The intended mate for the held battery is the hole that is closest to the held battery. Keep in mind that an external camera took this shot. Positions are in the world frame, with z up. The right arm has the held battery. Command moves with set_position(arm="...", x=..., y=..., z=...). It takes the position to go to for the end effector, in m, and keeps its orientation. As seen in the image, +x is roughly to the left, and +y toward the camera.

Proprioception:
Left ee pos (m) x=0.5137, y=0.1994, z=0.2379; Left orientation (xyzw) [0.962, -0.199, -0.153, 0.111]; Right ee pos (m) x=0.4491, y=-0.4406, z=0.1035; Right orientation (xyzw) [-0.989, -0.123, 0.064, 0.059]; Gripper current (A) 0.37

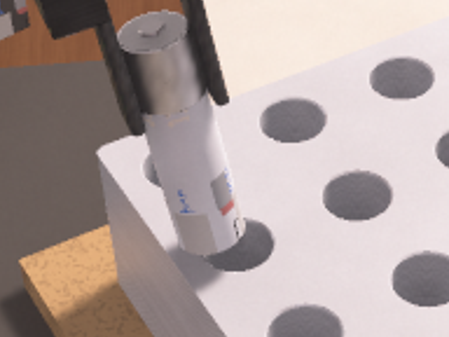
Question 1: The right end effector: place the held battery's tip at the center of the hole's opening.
set_position(arm="right", x=0.4426, y=-0.4418, z=0.0971)
